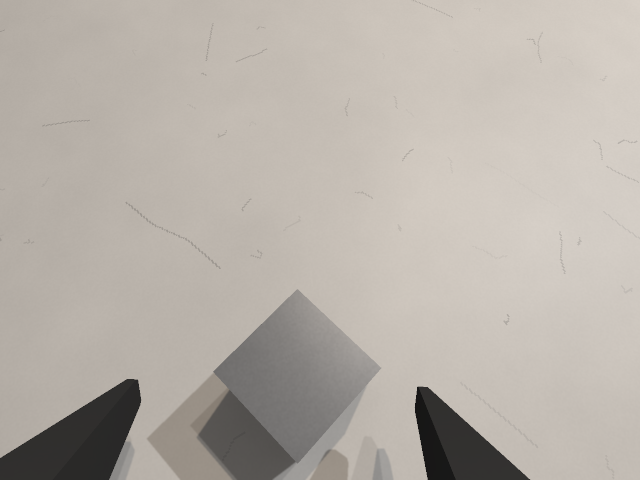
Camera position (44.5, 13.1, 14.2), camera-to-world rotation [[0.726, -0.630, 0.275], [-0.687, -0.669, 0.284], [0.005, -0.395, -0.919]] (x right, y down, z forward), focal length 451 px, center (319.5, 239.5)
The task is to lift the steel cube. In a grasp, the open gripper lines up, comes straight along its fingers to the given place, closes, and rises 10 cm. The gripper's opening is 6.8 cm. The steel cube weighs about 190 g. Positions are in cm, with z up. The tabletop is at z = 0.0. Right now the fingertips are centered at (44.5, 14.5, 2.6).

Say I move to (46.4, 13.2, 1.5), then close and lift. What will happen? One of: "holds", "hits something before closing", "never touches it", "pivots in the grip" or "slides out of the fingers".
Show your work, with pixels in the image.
Open fingertips: (238, 375) and (489, 382)
Their height above the table: 1.5 cm
Way in: a finger hits the steel cube at (231, 388).
Answer: hits something before closing

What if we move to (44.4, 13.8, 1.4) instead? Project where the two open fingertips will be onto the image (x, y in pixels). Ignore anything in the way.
(167, 415) and (424, 422)

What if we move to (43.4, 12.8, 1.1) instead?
(161, 472) and (424, 479)

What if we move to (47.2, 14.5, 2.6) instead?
(227, 314) and (486, 320)

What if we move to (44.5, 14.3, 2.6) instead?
(142, 393) and (419, 400)
